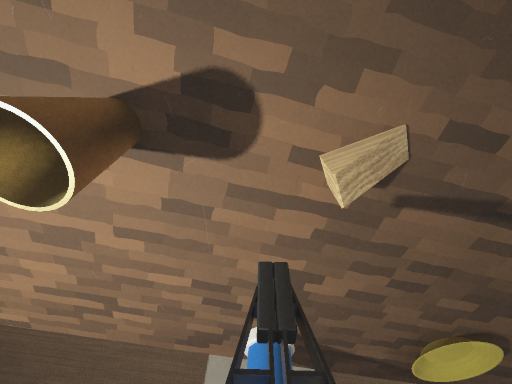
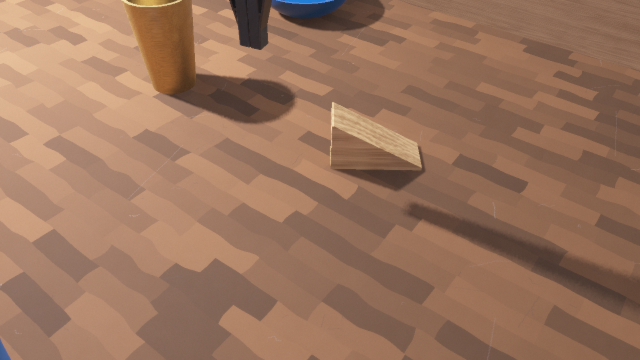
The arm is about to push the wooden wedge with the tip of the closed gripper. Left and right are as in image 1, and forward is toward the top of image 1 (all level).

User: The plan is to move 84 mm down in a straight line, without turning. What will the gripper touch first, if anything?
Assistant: Nothing
